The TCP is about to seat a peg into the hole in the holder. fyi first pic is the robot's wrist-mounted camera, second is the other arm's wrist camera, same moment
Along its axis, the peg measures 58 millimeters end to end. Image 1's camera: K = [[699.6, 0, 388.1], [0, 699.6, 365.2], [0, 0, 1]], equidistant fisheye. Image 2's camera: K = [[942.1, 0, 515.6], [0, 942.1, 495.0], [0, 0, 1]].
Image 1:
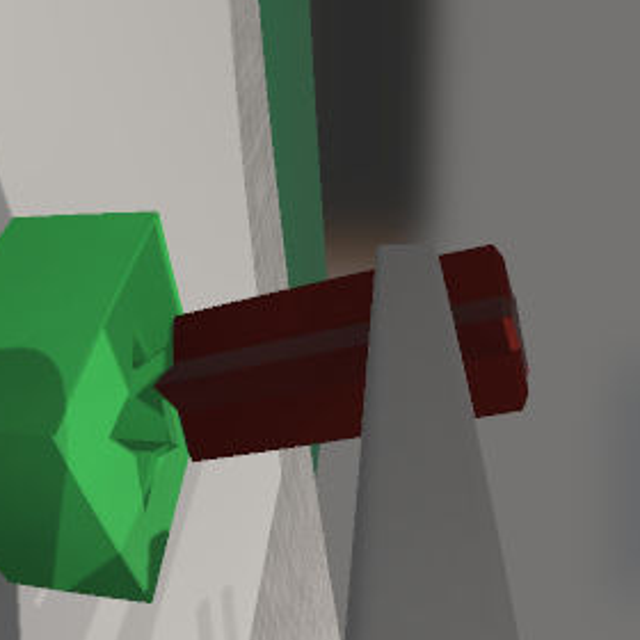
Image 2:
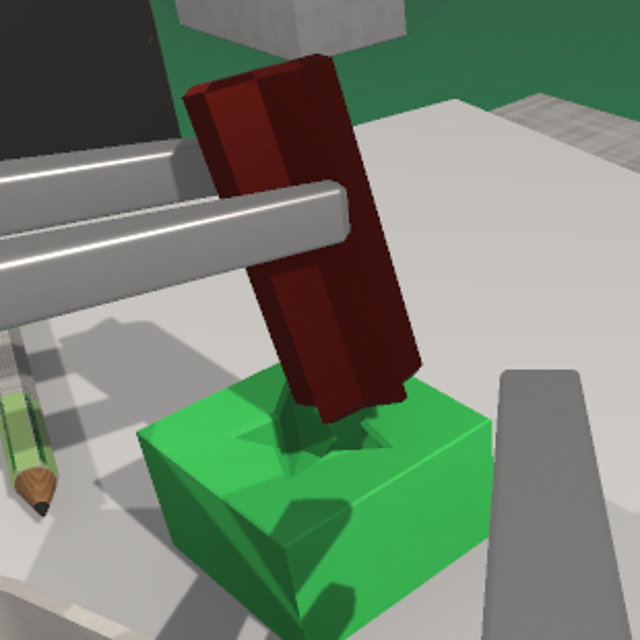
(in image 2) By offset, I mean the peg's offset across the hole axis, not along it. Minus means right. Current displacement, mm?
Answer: -9.6 mm

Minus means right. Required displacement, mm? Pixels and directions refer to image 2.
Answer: 9.6 mm

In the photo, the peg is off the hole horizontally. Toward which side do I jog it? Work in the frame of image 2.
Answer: The left side

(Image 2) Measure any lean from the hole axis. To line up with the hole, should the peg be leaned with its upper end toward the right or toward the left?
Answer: Its upper end should be leaned toward the right.

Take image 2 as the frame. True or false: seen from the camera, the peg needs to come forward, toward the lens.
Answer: True

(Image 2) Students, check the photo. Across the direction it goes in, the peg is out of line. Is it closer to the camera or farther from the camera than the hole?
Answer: Farther

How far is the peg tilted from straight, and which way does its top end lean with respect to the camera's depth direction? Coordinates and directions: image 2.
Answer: 14 degrees, top end away from the camera

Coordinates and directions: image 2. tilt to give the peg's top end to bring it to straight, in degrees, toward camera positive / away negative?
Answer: +14°

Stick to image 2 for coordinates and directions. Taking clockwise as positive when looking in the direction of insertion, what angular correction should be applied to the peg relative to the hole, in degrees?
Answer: -15°

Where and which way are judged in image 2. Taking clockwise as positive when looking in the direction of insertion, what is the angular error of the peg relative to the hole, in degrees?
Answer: 15°
